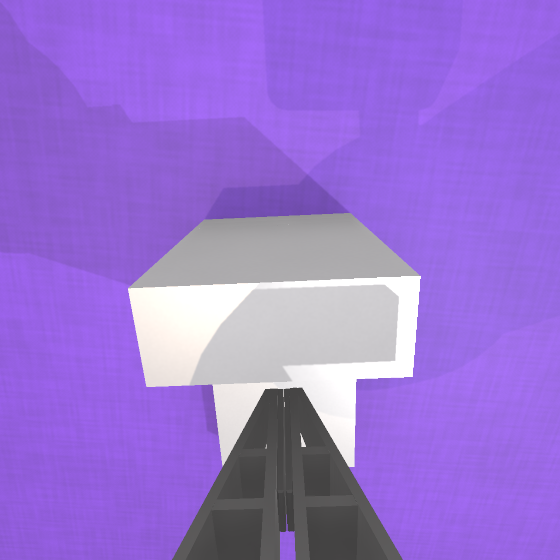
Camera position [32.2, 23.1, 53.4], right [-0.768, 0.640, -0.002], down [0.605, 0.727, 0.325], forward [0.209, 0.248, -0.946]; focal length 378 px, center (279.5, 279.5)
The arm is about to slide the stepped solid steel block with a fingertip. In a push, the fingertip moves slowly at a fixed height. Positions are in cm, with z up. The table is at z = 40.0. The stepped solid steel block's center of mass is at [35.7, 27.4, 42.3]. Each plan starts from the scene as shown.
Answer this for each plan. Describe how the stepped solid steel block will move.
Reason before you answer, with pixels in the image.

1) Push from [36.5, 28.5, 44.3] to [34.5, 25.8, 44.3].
Center of mass: [281, 329]
Path: [284, 404] to [279, 294]
The line of the push goes through the center of mass.
That leaves almost no lever to turn it.
Answer: It slides along with almost no turn.

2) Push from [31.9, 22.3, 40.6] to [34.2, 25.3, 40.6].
Center of mass: [281, 329]
Path: [271, 121] to [277, 240]
The line of the push goes through the center of mass.
That leaves almost no lever to turn it.
Answer: It slides along with almost no turn.

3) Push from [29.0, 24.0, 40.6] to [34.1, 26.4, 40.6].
Center of mass: [281, 329]
Path: [378, 104] to [298, 262]
Looking along the push, its line passes 0.2 cm right of the center of mass.
That leaves almost no lever to turn it.
Answer: It slides along with almost no turn.

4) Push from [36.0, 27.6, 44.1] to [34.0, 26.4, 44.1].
Center of mass: [281, 329]
Path: [276, 370] to [308, 296]
The line of the push goes through the center of mass.
That leaves almost no lever to turn it.
Answer: It slides along with almost no turn.

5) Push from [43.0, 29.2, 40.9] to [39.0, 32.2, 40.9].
Center of mass: [281, 329]
Path: [174, 446] to [295, 442]
Looking along the push, its line passes 5.9 cm right of the center of mass.
Pushing on the right turns it counterclockwise.
Answer: It slides, and turns counterclockwise by about 30° (seen from above).

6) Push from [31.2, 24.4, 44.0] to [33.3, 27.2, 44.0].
Center of mass: [281, 329]
Path: [348, 167] to [346, 303]
Looking along the push, its line passes 1.8 cm left of the center of mass.
Pushing on the left turns it clockwise.
Answer: It slides, and turns clockwise by about 5° (seen from above).

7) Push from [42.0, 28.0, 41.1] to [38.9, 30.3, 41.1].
Center of mass: [281, 329]
Path: [168, 418] to [265, 415]
Looking along the push, its line passes 4.3 cm right of the center of mass.
Pushing on the right turns it counterclockwise.
Answer: It slides, and turns counterclockwise by about 25° (seen from above).

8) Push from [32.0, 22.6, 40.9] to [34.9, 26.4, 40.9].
Center of mass: [281, 329]
Path: [274, 131] to [281, 280]
Looking along the push, its line passes 0.1 cm left of the center of mass.
That leaves almost no lever to turn it.
Answer: It slides along with almost no turn.
